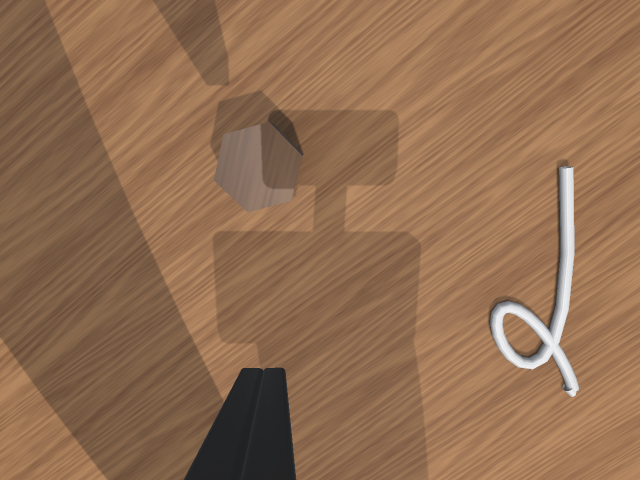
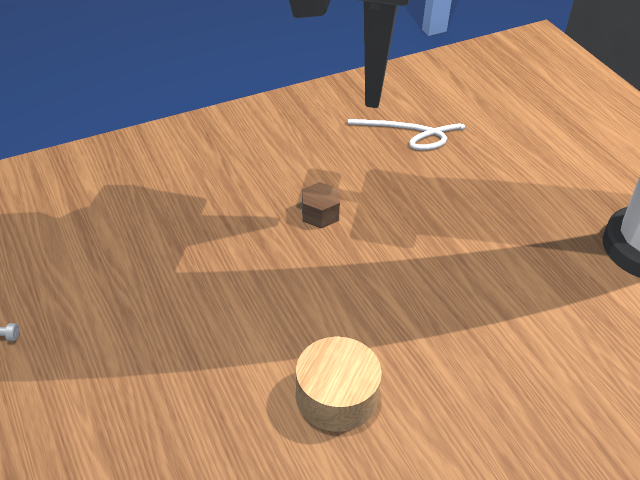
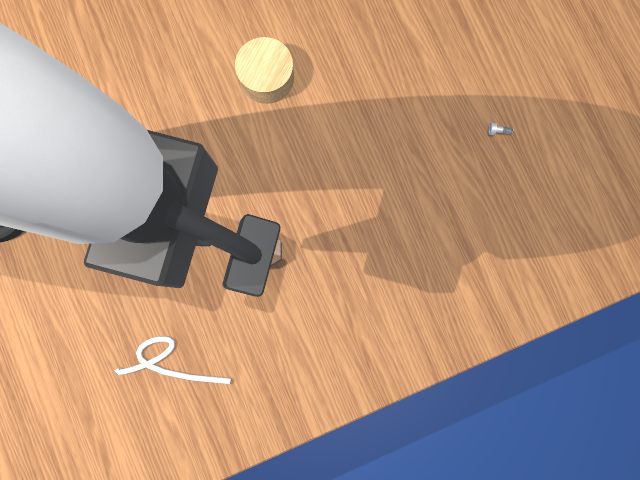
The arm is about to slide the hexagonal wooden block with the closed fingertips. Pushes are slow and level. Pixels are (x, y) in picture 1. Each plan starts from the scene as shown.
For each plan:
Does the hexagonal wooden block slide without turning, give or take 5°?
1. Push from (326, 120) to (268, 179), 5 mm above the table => No
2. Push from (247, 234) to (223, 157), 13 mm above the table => No
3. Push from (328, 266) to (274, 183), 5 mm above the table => Yes
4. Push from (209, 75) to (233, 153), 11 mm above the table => No
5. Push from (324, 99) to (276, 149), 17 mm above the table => Yes
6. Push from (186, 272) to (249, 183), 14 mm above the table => Yes
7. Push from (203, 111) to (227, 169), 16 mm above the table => No
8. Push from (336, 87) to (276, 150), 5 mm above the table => Yes
